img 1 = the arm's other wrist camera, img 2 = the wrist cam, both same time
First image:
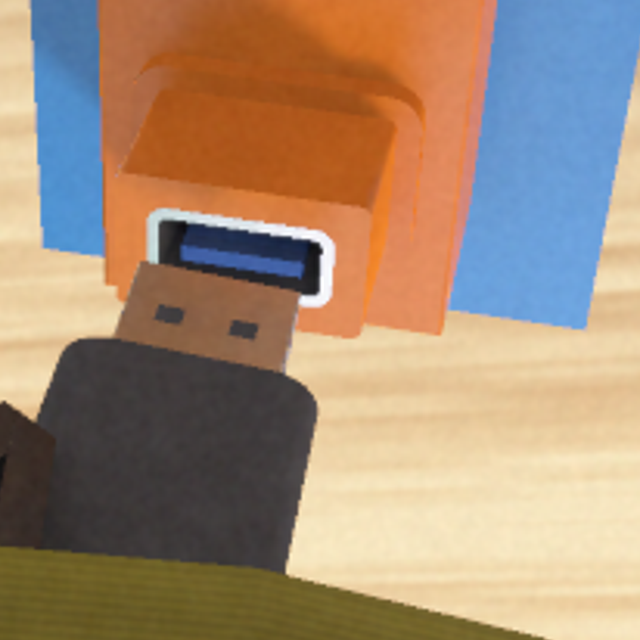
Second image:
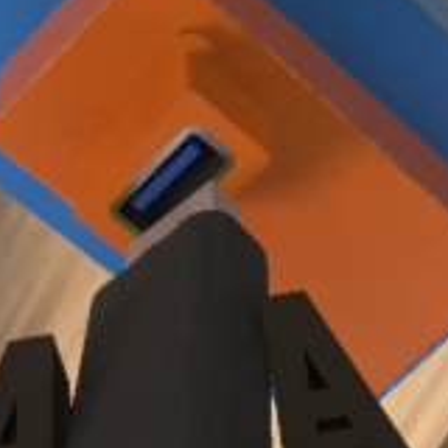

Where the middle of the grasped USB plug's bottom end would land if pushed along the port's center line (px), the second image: (183, 194)
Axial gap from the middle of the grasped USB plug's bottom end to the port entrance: 7.8 mm
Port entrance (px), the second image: (171, 185)
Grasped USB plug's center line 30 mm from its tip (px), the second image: (170, 383)
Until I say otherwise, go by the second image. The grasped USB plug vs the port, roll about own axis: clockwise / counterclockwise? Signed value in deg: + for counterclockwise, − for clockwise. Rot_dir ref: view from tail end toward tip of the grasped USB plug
-6
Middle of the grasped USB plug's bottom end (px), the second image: (183, 226)
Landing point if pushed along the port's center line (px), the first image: (240, 239)
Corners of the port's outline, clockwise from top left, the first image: (158, 216), (323, 241), (319, 298), (158, 273)
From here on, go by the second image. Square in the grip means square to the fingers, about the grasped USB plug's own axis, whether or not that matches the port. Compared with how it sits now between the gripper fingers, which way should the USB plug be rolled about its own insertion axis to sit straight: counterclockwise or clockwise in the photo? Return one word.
clockwise
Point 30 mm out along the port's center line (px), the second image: (173, 322)
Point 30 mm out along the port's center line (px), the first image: (141, 516)
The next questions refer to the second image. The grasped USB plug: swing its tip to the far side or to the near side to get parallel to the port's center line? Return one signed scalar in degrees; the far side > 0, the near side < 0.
1
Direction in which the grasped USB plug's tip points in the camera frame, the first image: [0.16, -0.66, 0.74]
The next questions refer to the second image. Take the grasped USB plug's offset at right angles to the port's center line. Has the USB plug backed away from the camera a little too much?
Yes
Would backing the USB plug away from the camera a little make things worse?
Yes
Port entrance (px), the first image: (239, 257)
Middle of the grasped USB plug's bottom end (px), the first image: (217, 298)
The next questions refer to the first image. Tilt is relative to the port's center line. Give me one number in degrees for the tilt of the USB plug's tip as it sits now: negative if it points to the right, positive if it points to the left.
+3°
